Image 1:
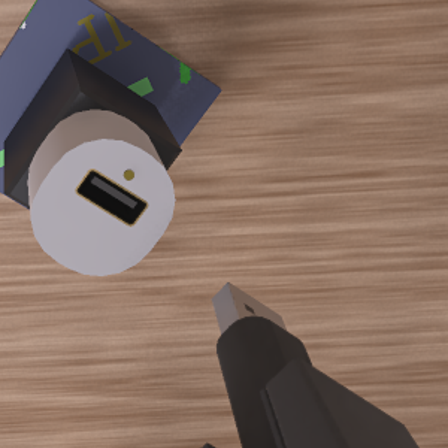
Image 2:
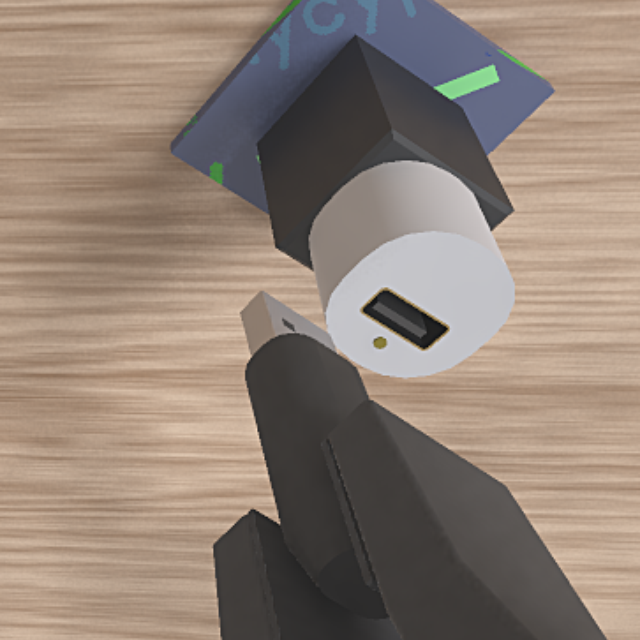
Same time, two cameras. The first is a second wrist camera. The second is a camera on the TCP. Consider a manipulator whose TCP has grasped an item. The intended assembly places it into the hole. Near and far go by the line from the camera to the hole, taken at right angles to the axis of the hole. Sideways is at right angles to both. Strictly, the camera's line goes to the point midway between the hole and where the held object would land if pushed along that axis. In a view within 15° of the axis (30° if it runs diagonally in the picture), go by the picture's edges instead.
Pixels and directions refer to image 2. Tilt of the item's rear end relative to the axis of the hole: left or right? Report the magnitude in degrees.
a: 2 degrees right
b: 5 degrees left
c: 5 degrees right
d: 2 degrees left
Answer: c
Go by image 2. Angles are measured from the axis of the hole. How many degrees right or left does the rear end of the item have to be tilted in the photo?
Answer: 5° left.
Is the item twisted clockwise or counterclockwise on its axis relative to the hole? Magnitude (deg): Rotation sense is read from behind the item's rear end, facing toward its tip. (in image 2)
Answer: 2 degrees clockwise
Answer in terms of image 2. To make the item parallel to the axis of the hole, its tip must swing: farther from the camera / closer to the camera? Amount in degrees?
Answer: 4 degrees closer
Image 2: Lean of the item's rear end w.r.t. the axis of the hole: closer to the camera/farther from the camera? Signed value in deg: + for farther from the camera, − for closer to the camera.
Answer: -4
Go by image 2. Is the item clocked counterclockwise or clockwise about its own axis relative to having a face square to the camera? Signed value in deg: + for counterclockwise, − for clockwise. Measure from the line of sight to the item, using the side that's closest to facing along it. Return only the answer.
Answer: 35
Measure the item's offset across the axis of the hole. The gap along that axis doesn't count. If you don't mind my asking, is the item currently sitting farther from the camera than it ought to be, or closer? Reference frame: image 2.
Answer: closer
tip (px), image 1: [246, 307]
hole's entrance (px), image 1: [111, 197]
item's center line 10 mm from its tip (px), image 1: [257, 341]
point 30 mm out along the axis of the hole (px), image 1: [133, 266]
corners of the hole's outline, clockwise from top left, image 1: [91, 169], [147, 204], [131, 226], [75, 191]
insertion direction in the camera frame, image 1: [-0.01, -0.38, 0.93]
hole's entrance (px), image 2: [405, 319]
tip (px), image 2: [285, 323]
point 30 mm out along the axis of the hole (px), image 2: [450, 462]
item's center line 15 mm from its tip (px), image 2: [306, 390]
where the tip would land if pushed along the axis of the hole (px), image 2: [270, 242]
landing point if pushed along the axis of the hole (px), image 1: [221, 260]
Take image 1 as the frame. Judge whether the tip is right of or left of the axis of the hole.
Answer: right
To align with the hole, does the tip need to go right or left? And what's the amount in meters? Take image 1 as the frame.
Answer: 0.0139 m left
